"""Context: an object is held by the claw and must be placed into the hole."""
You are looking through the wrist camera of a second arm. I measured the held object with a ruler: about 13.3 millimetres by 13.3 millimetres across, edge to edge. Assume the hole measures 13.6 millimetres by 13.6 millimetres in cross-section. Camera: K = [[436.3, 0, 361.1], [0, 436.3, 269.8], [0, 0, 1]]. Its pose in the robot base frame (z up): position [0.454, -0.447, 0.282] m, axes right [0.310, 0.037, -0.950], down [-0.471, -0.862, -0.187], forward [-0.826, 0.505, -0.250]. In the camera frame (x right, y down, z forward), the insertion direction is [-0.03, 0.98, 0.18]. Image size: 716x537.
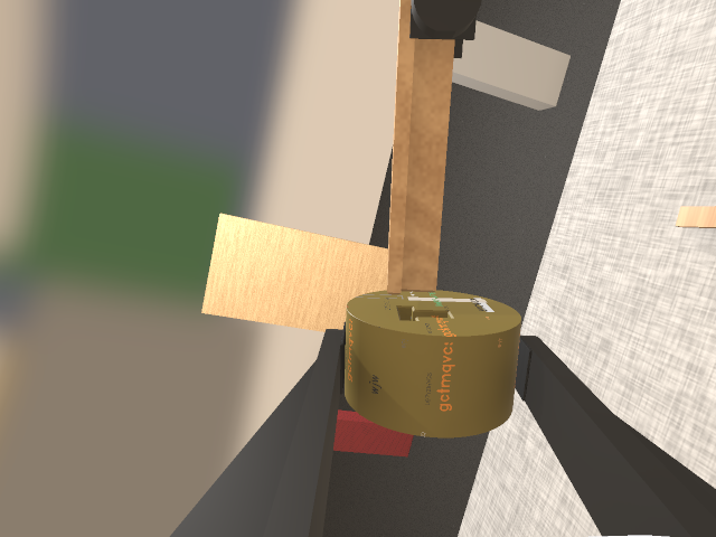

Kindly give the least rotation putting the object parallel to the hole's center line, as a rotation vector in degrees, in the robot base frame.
[-1, 0, 4]
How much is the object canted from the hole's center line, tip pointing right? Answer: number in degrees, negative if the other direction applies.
-1
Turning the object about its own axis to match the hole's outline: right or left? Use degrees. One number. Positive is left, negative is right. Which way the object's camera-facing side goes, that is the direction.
-2
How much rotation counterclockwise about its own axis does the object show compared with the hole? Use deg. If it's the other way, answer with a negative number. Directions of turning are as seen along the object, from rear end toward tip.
-2
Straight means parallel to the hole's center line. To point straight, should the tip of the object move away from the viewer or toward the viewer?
toward
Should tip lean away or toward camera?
toward
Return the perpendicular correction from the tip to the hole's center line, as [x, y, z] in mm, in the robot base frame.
[4.5, -3.0, -2.4]
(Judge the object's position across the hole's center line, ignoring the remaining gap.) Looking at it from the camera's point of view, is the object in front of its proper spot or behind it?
behind
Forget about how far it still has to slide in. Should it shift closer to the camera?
Yes
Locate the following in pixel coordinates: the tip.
(410, 289)
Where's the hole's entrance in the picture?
(424, 313)
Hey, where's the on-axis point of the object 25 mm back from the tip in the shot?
(416, 198)
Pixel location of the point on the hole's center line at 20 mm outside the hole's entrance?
(428, 239)
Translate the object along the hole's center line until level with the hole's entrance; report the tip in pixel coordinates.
(409, 308)
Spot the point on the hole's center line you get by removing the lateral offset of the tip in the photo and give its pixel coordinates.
(425, 293)
